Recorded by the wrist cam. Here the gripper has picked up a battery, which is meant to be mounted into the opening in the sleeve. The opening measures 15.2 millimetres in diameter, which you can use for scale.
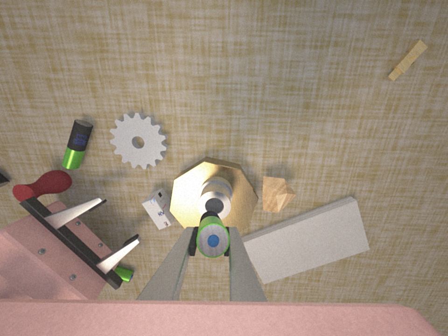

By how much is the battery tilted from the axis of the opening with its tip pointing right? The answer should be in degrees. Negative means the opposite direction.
-3
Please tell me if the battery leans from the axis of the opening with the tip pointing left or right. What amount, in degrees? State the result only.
3° left
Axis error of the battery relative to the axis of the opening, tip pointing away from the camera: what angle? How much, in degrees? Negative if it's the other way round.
+27
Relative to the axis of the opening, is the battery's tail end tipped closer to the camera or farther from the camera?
closer
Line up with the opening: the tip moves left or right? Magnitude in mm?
2 mm right
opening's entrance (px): (214, 206)
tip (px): (209, 220)
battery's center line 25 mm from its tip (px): (211, 228)
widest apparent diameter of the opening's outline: 18 px
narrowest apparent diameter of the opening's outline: 16 px
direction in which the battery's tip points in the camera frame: [-0.11, 0.15, 0.98]
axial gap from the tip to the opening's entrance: 20 mm
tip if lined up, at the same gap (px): (212, 220)
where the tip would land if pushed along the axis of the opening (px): (212, 206)
